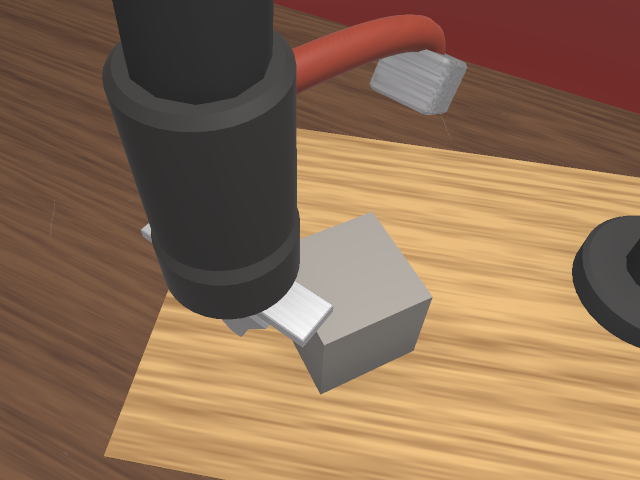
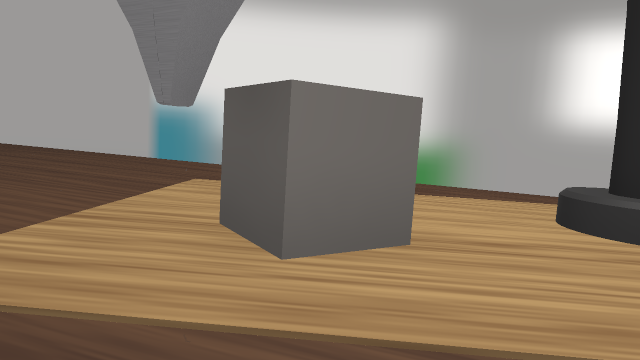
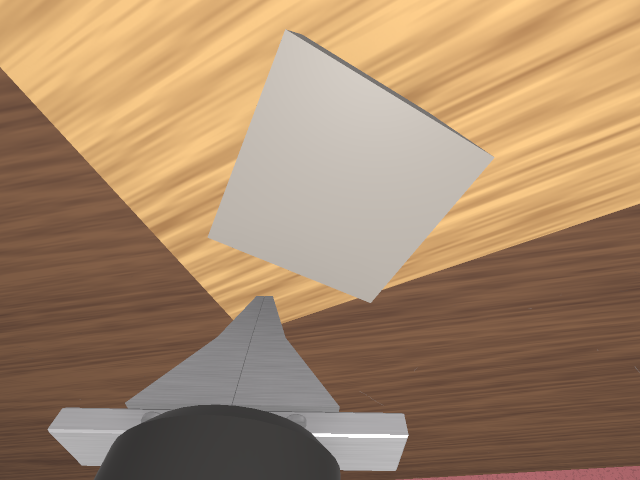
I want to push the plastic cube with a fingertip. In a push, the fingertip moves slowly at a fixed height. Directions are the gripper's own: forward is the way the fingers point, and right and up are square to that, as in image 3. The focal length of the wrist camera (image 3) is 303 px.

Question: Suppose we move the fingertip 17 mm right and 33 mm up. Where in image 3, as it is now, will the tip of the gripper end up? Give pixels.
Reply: [305, 236]

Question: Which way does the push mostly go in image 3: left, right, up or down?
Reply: up

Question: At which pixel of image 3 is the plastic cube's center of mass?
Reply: [335, 165]

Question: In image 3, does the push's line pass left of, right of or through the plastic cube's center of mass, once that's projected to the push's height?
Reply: Through it

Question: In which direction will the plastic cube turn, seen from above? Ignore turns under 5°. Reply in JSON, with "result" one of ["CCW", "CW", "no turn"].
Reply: {"result": "no turn"}
